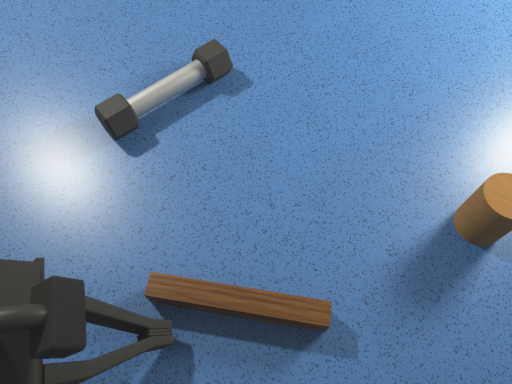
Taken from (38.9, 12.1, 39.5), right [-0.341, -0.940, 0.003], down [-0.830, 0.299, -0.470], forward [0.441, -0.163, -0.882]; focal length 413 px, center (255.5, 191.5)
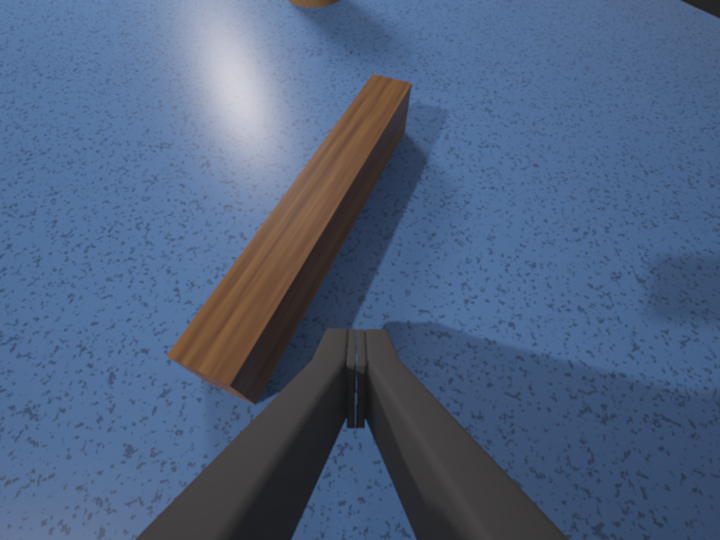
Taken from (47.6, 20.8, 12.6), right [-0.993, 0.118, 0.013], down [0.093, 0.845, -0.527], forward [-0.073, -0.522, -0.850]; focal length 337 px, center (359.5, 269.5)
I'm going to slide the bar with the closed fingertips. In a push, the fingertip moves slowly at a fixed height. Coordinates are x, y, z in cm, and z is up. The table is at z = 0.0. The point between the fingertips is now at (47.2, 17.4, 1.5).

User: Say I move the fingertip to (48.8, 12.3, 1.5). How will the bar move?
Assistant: It slides, and turns clockwise by about 15° (seen from above).

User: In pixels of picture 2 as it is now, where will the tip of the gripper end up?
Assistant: (303, 238)

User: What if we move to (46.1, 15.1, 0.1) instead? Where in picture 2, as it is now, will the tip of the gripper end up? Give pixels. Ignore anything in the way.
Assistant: (375, 309)

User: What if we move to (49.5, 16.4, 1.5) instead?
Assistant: (285, 337)
